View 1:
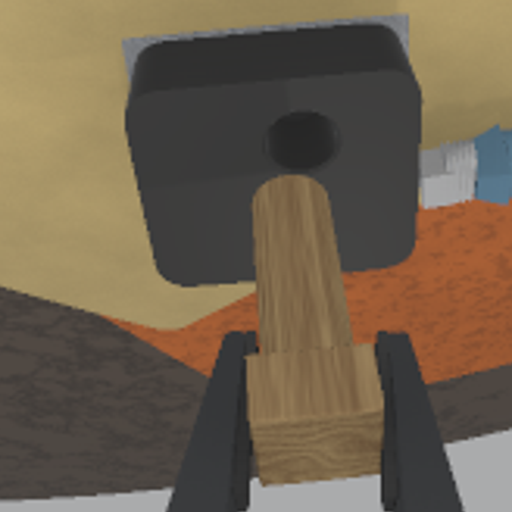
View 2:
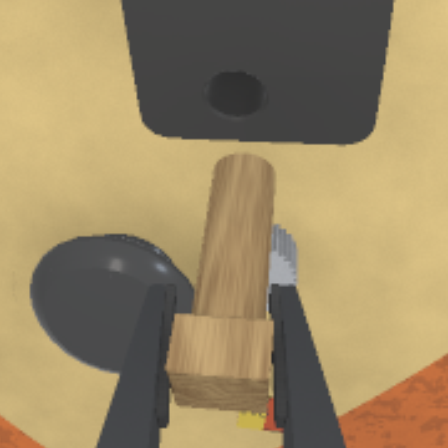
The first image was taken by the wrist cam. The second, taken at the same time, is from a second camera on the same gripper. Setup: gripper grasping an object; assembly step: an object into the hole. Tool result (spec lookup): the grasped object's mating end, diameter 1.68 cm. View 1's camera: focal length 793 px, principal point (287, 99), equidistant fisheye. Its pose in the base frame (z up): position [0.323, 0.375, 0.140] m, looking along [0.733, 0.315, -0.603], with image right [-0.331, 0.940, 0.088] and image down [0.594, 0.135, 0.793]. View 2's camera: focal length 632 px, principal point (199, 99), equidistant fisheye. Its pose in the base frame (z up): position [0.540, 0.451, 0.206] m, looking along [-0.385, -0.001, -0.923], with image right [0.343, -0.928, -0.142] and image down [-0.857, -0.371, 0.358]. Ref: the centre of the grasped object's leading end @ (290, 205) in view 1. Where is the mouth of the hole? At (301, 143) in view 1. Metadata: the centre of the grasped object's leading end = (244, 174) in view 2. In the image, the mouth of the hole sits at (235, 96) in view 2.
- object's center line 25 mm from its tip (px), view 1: (300, 287)
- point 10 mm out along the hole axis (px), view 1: (305, 167)
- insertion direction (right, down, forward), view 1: [-0.07, -0.53, 0.84]
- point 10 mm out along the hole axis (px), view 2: (232, 119)
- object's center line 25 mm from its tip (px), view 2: (236, 250)
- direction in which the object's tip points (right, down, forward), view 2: [0.13, -0.66, 0.74]
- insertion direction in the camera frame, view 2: [0.13, -0.66, 0.74]
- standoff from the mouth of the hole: 28 mm
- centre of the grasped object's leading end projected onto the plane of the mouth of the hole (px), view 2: (251, 105)
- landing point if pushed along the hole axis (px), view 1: (282, 133)
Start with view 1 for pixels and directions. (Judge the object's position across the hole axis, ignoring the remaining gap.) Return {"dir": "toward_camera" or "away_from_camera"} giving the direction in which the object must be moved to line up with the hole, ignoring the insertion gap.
{"dir": "away_from_camera"}
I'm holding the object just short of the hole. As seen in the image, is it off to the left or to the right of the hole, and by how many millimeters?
To the left, 5 mm
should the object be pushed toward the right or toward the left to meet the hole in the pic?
toward the right
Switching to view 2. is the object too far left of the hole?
no
